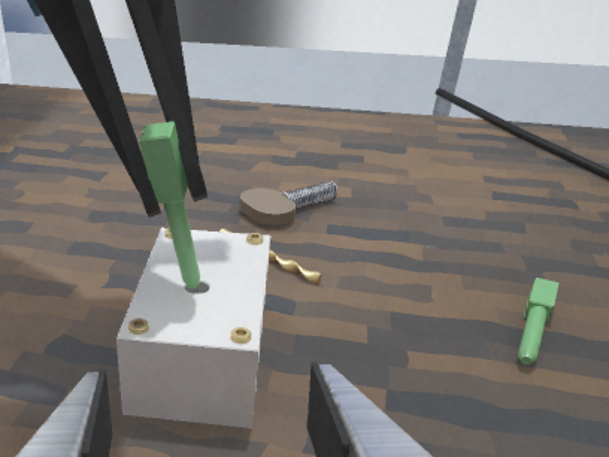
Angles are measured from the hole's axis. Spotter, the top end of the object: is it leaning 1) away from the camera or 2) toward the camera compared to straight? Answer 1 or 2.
2
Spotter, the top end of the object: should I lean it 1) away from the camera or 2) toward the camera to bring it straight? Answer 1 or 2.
1
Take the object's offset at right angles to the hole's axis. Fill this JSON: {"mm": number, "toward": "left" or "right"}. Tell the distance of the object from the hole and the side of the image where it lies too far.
{"mm": 1.3, "toward": "left"}
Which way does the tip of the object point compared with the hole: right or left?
Right
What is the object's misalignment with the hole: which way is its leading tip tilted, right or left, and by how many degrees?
Right, 11 degrees
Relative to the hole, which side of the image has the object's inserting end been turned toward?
Right
